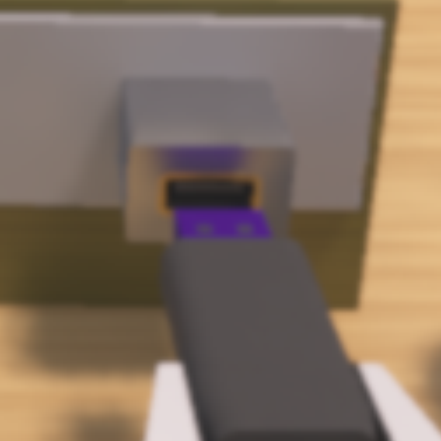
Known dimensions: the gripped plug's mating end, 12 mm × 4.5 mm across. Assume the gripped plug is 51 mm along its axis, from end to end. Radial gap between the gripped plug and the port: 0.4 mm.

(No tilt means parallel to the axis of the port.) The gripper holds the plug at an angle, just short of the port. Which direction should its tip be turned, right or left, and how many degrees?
Right, 2 degrees
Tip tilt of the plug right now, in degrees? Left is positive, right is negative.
+2°
